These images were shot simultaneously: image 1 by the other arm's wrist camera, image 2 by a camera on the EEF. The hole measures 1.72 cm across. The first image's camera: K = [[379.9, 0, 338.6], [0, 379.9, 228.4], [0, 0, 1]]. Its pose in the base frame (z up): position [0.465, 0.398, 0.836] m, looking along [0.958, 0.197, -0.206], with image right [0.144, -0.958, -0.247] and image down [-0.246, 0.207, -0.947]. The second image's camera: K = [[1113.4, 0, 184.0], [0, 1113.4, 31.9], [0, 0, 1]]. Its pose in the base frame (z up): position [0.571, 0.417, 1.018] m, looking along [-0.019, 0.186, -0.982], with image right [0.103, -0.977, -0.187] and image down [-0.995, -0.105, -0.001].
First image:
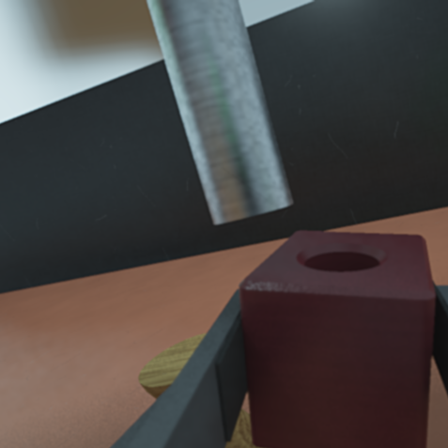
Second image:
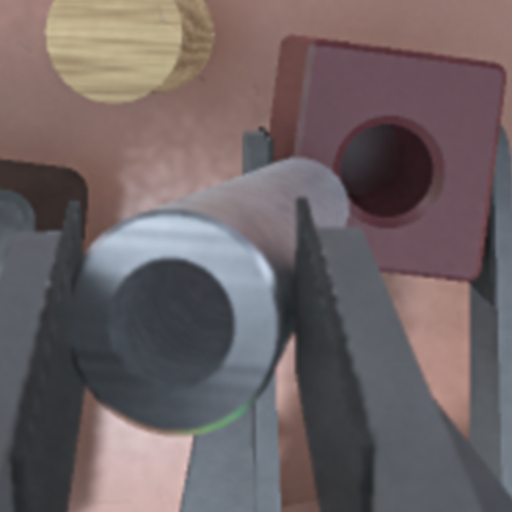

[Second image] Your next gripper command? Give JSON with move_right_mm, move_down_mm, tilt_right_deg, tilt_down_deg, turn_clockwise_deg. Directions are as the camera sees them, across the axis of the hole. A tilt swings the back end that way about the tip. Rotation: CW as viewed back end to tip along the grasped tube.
{"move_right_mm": 18.1, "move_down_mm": -4.3, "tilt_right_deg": 14, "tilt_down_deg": 6, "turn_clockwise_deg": 0}
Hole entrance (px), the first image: [341, 255]
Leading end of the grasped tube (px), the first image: [254, 213]
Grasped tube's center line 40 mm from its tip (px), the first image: [198, 16]
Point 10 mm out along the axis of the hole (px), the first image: [341, 212]
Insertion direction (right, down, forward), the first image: [0.01, 0.97, 0.25]
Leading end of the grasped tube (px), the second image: [298, 207]
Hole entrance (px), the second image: [389, 172]
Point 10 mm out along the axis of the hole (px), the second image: [402, 180]
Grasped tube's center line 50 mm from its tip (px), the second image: [264, 238]
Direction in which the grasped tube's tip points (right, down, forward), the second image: [0.19, 0.08, 0.98]
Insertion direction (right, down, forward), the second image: [-0.05, -0.02, 1.00]
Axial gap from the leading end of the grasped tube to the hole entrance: 10.8 mm
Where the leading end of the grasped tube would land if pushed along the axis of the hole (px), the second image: [289, 196]
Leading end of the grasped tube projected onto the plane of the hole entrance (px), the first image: [257, 262]
